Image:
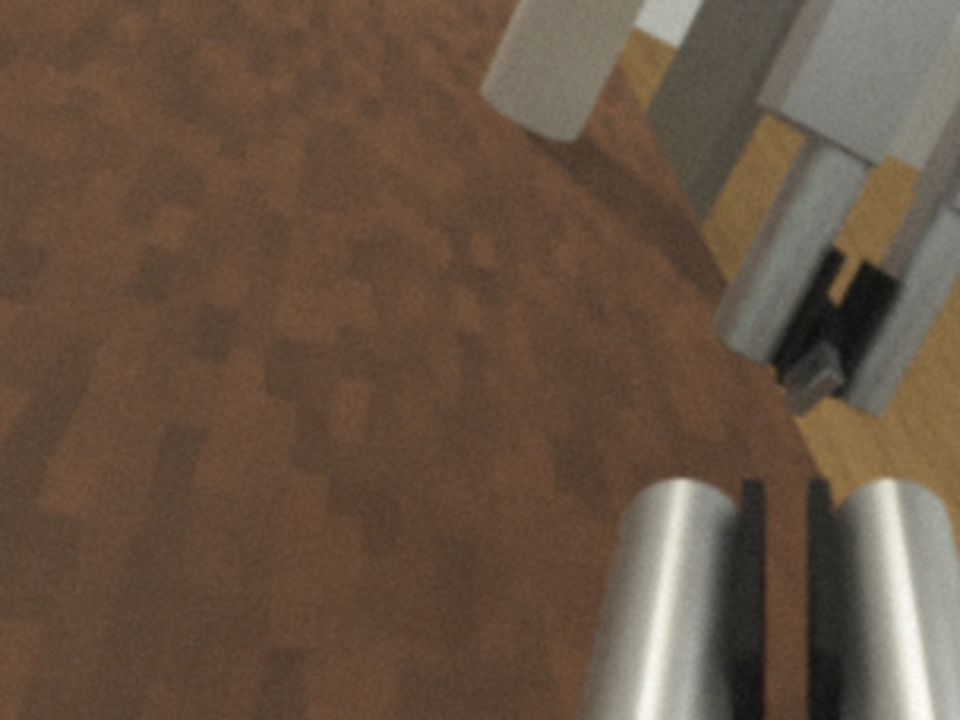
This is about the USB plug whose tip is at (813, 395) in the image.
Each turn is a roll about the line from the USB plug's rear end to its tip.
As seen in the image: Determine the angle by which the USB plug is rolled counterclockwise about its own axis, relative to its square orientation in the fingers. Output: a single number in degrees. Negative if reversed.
-16
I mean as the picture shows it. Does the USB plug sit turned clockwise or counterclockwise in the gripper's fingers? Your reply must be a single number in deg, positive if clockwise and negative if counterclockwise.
+16
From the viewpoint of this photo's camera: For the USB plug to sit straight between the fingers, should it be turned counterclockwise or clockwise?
counterclockwise
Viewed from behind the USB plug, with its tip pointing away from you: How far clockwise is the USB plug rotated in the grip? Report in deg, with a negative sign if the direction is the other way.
-16
